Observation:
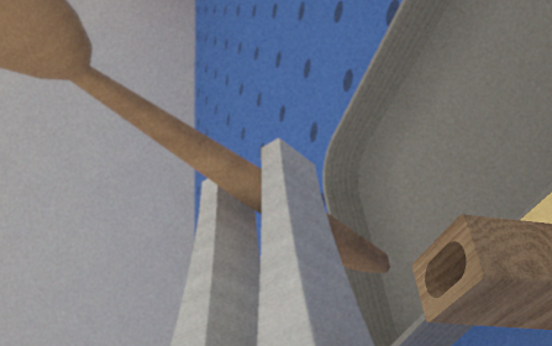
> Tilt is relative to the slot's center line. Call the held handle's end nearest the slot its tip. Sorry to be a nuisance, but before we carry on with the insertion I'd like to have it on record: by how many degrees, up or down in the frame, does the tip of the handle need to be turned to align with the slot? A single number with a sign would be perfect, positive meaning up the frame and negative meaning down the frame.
+17°
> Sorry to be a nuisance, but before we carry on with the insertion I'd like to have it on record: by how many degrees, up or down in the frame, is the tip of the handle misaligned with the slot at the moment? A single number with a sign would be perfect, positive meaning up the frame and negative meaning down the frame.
-17°
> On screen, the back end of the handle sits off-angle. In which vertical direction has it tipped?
Up
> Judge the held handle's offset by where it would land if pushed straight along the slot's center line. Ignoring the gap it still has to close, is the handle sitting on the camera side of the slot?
No
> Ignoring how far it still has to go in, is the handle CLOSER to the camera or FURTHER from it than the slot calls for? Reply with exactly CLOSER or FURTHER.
FURTHER
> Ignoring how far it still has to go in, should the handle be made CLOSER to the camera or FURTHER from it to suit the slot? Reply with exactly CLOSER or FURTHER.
CLOSER
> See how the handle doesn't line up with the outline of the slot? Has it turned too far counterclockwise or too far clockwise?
clockwise
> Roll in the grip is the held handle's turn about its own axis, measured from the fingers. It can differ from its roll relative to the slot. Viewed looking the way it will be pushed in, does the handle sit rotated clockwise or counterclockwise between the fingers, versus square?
clockwise
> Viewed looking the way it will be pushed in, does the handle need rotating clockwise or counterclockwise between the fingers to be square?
counterclockwise
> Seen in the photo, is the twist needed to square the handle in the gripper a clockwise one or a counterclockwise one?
It's a counterclockwise twist.
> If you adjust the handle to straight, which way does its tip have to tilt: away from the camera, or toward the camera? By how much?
Toward the camera, 29 degrees
